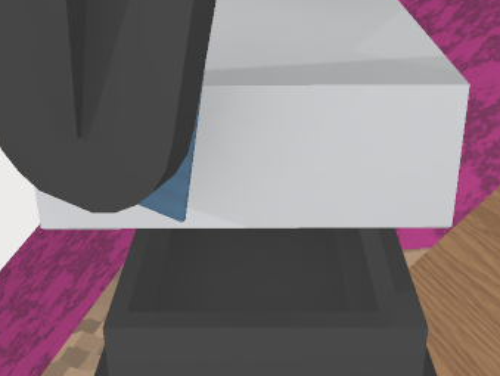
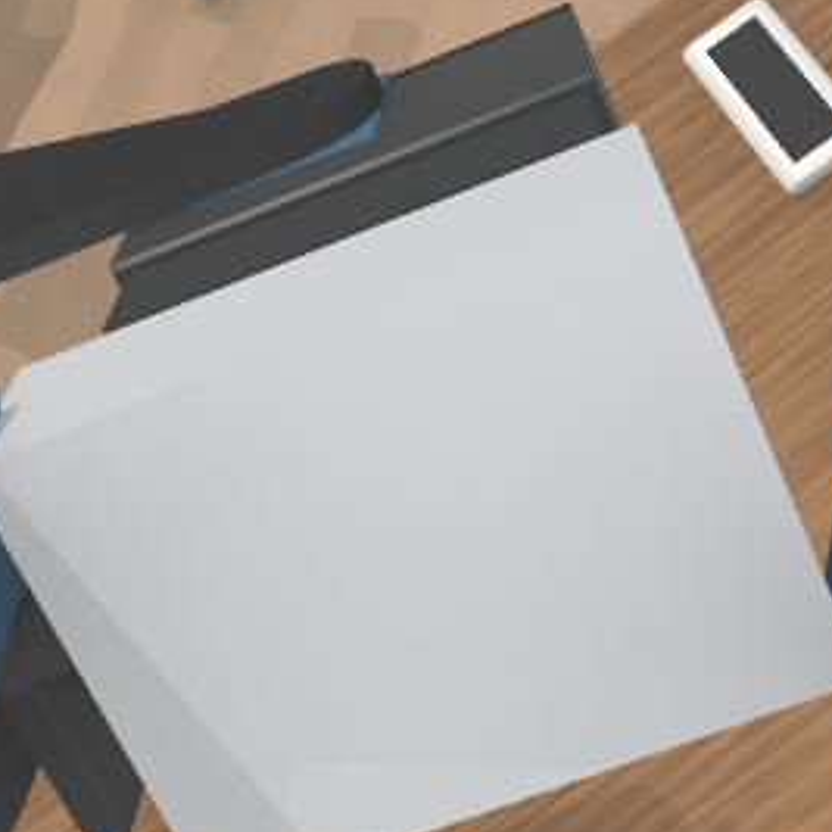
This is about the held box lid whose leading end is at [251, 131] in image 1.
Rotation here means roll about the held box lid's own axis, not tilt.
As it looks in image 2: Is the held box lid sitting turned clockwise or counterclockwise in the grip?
Counterclockwise
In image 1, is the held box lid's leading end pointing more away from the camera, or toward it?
Away
